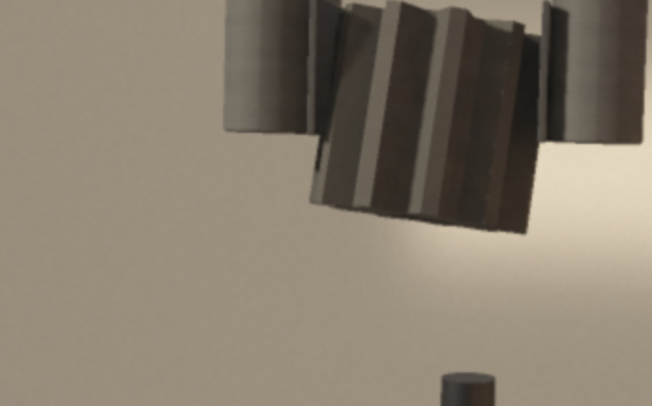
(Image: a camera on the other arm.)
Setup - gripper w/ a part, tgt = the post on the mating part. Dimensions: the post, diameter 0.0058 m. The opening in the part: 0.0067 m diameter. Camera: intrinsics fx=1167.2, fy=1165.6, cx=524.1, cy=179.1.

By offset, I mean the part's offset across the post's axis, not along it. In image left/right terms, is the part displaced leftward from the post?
Yes

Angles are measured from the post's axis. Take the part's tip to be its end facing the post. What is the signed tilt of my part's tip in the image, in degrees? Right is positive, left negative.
-7°

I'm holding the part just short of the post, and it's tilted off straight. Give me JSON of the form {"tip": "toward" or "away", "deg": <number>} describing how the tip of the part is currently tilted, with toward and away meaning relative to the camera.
{"tip": "toward", "deg": 6}
